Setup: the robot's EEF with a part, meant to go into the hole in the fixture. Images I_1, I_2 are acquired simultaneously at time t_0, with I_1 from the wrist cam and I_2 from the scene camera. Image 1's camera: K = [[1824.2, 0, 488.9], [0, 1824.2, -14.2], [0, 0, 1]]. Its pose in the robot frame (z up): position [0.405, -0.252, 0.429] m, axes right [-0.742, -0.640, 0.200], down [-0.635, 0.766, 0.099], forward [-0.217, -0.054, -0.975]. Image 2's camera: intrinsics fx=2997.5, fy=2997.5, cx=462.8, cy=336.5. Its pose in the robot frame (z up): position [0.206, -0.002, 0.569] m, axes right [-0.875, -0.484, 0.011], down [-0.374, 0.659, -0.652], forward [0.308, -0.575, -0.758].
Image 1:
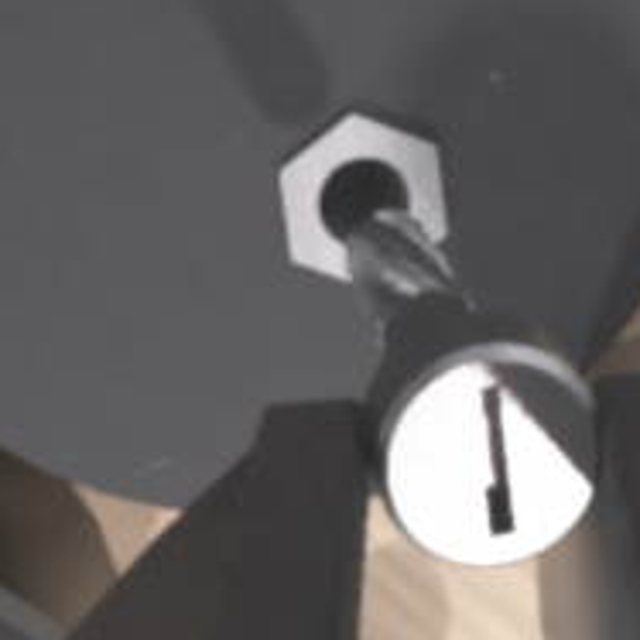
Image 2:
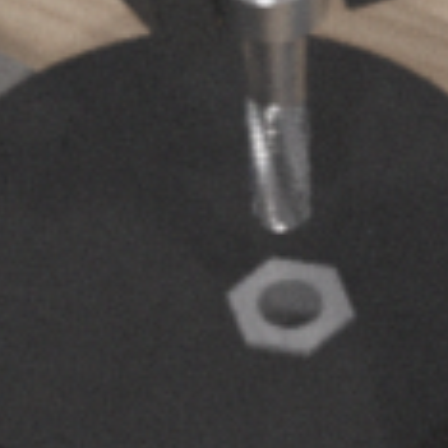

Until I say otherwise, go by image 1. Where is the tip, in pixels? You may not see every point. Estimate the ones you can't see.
(386, 251)
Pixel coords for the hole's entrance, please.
(364, 203)
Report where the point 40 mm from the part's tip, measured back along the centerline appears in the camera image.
(470, 415)
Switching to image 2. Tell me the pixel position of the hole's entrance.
(290, 303)
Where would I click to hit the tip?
(281, 209)
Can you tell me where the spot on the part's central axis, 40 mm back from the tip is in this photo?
(271, 1)
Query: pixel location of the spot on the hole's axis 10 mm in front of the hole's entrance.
(288, 256)
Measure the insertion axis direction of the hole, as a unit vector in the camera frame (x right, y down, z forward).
[-0.01, 0.65, 0.76]
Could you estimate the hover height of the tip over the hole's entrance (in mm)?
19.7 mm
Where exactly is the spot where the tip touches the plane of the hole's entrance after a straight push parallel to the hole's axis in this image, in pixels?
(286, 304)
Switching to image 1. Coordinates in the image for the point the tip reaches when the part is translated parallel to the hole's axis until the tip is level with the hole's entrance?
(358, 204)
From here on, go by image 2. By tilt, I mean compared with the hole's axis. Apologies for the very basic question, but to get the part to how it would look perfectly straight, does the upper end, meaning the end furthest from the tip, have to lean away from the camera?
Yes
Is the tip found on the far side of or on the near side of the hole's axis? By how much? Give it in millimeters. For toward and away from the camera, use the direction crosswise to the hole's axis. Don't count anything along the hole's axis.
near side, 0.1 mm
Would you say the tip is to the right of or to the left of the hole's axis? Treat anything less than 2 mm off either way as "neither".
neither
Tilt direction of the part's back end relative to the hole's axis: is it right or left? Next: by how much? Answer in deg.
0°
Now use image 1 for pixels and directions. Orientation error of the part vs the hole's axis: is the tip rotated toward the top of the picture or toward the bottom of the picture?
up
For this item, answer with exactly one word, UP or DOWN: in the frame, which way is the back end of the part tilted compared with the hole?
DOWN
